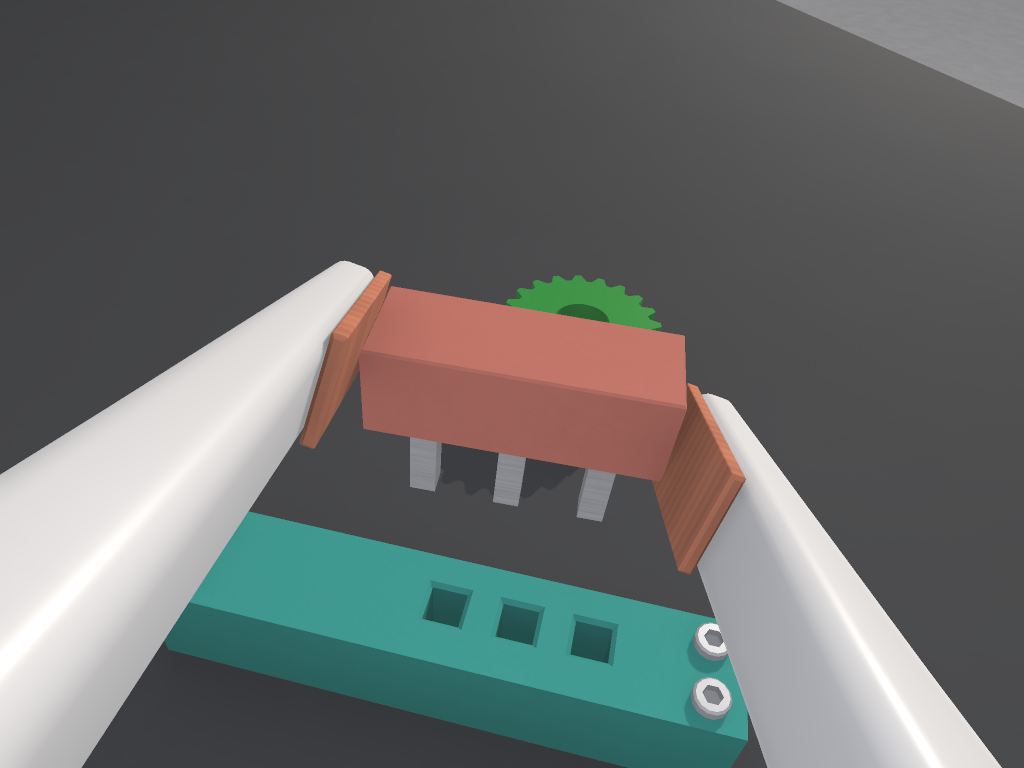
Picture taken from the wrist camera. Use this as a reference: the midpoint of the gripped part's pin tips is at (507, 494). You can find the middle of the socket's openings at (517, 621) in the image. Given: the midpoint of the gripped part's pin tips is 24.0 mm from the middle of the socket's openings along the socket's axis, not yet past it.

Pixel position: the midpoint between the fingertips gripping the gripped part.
(525, 372)

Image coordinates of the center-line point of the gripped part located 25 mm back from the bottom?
(525, 365)

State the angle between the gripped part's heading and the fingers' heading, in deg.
70°

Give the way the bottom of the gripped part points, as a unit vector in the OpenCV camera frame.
[-0.09, 0.72, 0.68]

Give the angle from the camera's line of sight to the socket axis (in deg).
31°

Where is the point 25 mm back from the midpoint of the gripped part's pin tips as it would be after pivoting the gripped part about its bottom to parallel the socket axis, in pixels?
(520, 361)

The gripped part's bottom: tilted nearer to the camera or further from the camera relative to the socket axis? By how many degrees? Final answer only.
Further, 1°

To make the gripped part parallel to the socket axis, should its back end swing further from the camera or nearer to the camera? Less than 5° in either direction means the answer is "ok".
ok

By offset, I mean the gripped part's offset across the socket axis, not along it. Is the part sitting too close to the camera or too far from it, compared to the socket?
Too far

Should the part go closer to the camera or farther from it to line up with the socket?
Closer

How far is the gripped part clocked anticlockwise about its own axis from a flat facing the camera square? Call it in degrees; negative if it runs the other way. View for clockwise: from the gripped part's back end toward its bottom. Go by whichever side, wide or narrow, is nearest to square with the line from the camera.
-2

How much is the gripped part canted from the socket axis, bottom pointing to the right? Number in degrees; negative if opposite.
-2

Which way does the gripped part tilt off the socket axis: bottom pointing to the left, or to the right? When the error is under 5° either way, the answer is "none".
none

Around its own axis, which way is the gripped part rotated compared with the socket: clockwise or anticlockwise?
Anticlockwise
